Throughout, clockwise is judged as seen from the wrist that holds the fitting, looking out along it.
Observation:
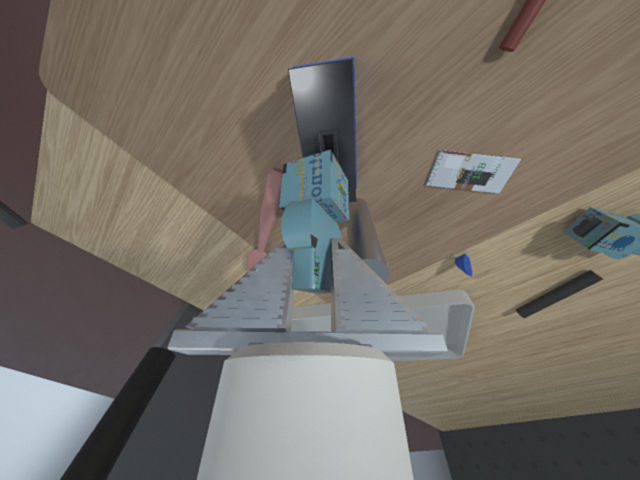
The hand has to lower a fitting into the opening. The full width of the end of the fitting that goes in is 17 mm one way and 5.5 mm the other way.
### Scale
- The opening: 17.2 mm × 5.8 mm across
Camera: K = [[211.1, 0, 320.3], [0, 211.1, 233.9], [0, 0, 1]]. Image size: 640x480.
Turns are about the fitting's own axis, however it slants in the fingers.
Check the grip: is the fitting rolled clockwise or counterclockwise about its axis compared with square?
counterclockwise

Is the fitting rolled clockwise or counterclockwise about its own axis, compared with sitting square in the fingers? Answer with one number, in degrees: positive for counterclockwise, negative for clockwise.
+26.7

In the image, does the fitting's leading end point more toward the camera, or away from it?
away
